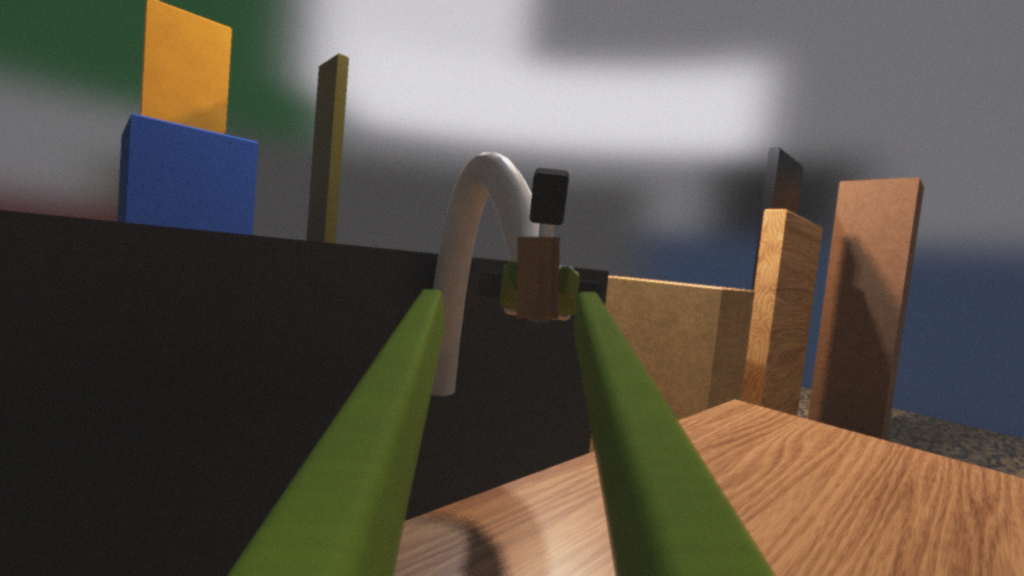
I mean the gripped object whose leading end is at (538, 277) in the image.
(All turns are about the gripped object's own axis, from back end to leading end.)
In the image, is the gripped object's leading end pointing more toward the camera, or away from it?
toward
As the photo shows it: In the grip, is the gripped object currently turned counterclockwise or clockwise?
counterclockwise
